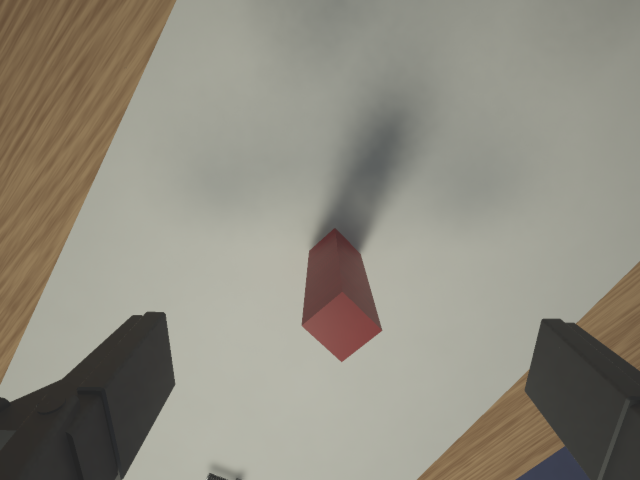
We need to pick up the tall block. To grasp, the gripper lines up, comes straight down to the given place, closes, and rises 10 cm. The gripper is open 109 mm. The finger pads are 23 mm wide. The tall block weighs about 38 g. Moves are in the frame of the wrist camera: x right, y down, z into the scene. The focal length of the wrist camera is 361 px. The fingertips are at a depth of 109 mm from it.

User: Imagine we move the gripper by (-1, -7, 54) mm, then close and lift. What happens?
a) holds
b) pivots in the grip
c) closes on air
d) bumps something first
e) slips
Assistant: a
